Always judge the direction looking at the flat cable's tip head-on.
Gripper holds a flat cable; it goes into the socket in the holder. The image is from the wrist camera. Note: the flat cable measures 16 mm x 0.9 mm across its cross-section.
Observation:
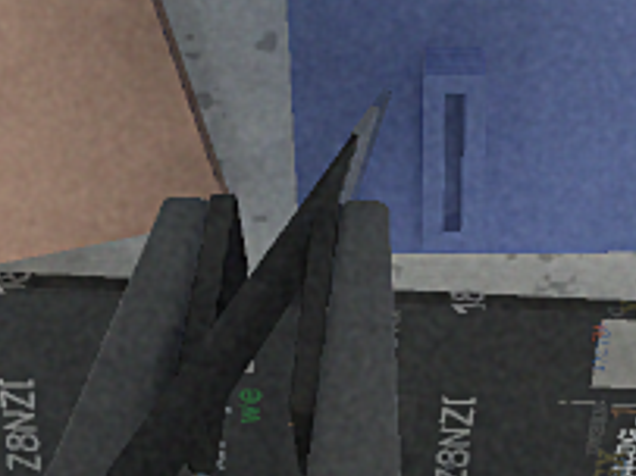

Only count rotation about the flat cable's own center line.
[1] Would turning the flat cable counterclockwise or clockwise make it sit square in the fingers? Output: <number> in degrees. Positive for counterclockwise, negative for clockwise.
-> -17
